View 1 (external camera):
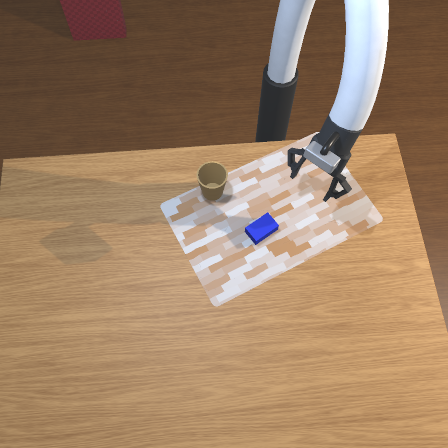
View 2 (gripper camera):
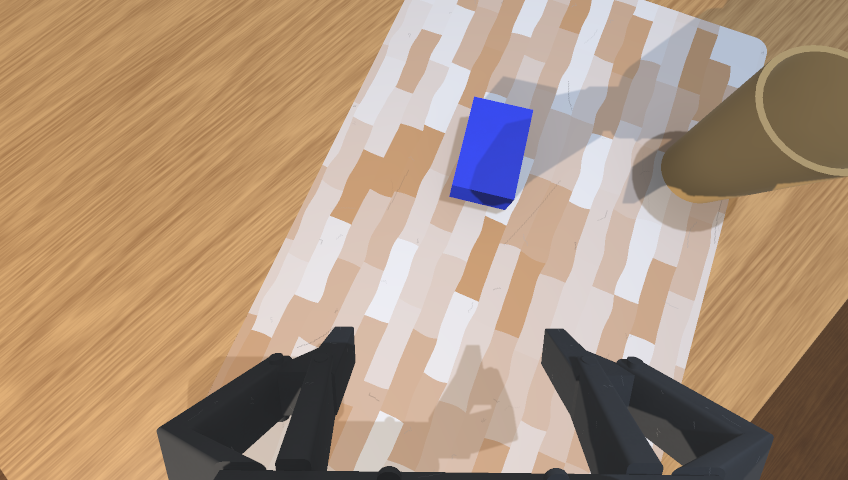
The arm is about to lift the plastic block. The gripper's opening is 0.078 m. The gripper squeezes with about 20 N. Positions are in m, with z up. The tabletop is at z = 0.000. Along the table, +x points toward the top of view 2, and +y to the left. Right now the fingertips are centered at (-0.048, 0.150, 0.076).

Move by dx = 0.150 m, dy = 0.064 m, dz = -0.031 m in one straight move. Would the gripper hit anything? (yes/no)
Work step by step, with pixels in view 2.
Path of the gripper's tip: (448, 345) to (333, 73)
Height above the table: 0.076 m to 0.045 m
Nothing is in the way.
Answer: no
